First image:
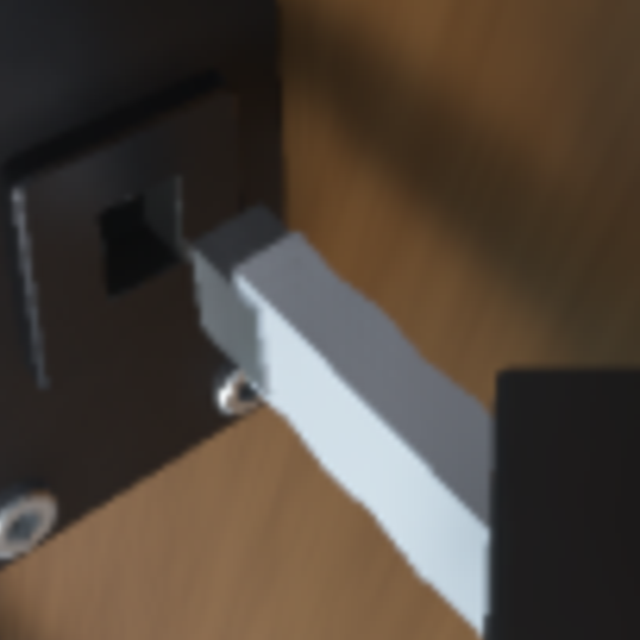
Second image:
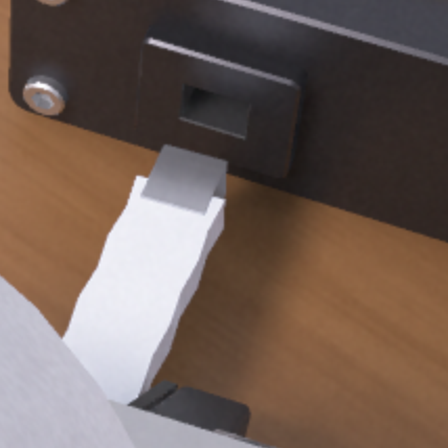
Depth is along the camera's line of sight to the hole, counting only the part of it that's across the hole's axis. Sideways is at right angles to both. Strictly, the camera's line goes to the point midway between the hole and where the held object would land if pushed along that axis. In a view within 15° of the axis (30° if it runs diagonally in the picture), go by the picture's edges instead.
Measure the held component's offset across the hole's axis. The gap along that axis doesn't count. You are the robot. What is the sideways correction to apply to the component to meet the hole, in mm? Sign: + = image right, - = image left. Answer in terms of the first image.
-3 mm

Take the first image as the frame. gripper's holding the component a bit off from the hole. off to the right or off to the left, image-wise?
to the right

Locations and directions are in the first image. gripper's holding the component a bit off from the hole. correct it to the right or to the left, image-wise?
to the left

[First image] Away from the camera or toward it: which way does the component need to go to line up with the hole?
toward
